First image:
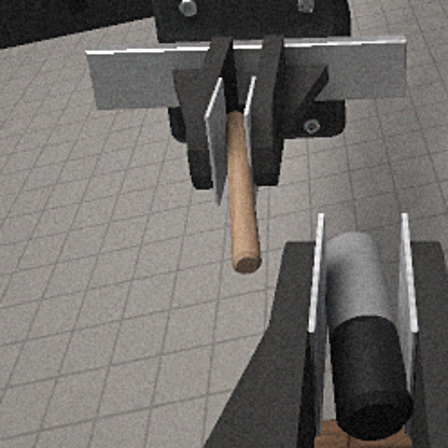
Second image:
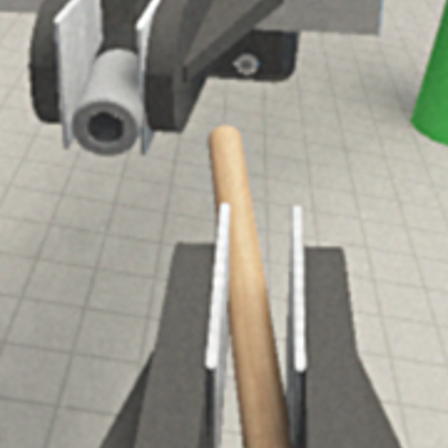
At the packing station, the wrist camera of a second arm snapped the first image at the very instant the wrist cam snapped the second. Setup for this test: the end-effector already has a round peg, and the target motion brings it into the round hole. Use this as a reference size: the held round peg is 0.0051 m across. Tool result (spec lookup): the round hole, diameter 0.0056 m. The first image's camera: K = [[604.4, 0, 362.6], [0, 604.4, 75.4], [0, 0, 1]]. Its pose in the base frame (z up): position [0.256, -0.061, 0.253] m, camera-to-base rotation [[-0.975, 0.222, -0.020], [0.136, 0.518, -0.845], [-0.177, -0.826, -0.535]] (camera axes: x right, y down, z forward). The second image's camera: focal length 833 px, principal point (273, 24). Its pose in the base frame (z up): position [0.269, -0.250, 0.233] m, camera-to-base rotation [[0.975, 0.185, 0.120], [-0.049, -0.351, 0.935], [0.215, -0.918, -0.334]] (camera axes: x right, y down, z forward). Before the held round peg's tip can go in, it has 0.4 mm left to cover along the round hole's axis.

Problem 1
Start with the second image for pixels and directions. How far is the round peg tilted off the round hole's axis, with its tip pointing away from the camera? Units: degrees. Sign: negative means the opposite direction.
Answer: -4
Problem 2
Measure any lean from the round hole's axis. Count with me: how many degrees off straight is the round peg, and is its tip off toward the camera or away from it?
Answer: 4 degrees, toward the camera.
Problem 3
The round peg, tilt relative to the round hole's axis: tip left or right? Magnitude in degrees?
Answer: 6° left
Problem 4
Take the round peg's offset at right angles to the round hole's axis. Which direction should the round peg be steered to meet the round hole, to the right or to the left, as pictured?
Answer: It should be steered to the left.
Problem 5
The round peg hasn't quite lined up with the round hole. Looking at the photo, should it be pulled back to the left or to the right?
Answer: It should be pulled back to the left.
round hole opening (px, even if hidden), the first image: (350, 252)
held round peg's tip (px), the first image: (247, 265)
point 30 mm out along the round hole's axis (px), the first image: (335, 151)
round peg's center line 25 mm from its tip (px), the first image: (240, 185)
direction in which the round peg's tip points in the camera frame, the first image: [0.23, 0.40, -0.89]
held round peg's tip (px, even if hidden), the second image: (223, 137)
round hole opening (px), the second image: (105, 128)
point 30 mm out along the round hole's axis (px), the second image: (68, 254)
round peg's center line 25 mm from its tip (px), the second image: (240, 251)
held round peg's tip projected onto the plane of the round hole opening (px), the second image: (223, 135)
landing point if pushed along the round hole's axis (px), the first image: (247, 267)
